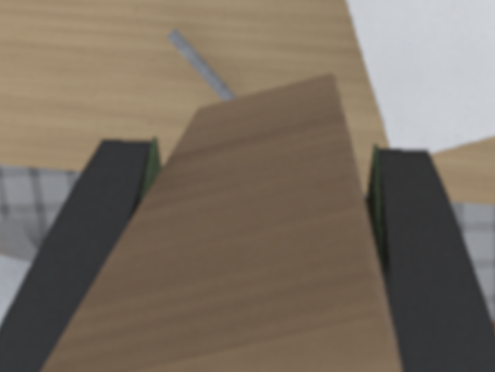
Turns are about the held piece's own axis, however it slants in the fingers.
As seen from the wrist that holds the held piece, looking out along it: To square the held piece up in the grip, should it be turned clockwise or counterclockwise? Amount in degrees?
17 degrees clockwise

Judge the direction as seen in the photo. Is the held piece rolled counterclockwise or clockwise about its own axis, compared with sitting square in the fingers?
counterclockwise
